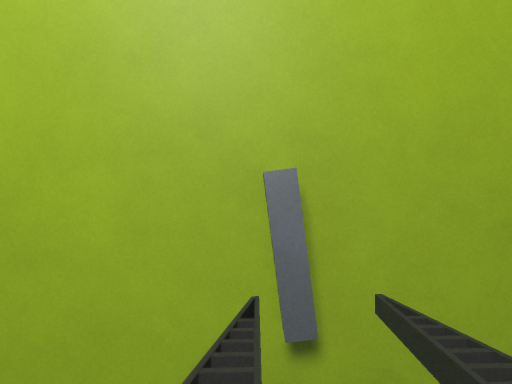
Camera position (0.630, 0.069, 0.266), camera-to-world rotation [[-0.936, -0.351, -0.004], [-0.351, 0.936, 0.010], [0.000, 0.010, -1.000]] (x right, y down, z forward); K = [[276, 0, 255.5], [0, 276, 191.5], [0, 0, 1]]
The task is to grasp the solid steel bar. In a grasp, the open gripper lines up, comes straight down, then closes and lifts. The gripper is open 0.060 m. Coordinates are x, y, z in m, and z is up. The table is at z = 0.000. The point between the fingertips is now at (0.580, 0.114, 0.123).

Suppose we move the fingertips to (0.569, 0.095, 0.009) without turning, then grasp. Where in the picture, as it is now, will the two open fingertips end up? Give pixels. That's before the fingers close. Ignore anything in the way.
(275, 238) and (339, 237)

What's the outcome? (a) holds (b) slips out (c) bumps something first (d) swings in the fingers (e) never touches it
c
